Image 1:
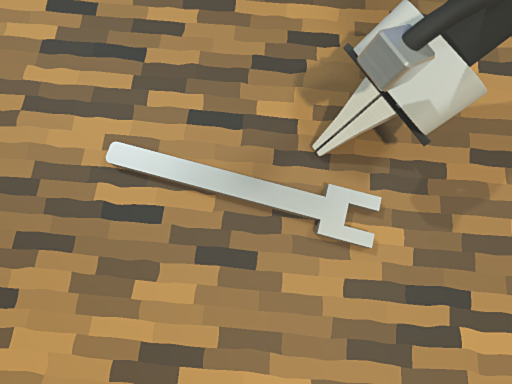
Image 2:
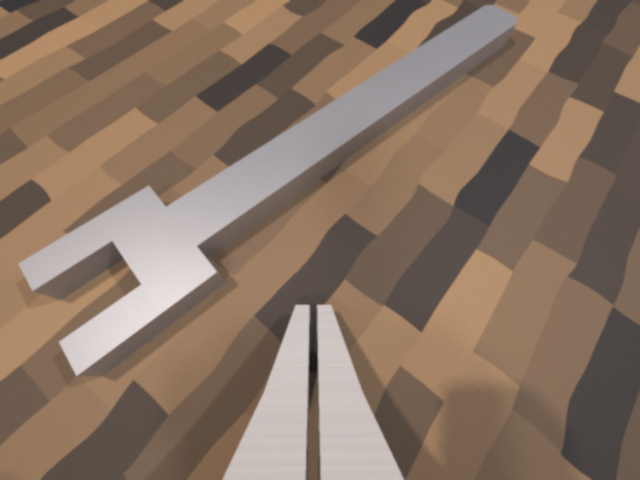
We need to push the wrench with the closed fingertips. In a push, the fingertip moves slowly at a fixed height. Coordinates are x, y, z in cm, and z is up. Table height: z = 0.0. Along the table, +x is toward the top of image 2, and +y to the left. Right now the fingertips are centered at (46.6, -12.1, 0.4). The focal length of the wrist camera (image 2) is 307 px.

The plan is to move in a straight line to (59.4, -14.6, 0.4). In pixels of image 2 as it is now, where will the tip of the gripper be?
(359, 80)

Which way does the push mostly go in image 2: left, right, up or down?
up

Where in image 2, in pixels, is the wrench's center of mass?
(318, 145)

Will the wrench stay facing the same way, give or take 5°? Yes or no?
No
